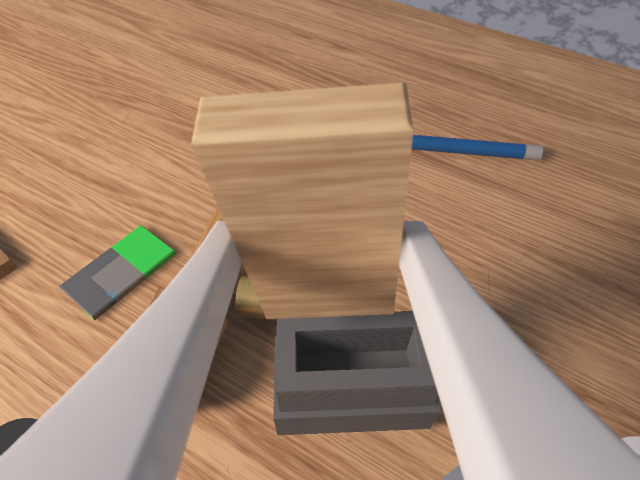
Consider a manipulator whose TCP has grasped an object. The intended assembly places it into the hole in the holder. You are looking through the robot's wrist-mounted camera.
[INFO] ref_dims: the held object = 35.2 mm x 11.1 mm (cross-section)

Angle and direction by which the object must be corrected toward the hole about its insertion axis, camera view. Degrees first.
2° counterclockwise
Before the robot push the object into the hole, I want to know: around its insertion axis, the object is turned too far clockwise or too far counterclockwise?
Too far clockwise
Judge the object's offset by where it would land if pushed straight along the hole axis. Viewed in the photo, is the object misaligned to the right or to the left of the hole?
Left
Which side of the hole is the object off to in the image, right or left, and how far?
Left, 9.1 mm
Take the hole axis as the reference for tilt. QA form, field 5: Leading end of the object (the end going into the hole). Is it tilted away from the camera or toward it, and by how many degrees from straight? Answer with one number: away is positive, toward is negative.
5°
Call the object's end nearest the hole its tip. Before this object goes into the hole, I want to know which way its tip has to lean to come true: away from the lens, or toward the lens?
Toward the lens
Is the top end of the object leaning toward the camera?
Yes
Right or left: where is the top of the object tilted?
left
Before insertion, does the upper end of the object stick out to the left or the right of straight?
left
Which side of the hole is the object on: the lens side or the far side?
the far side
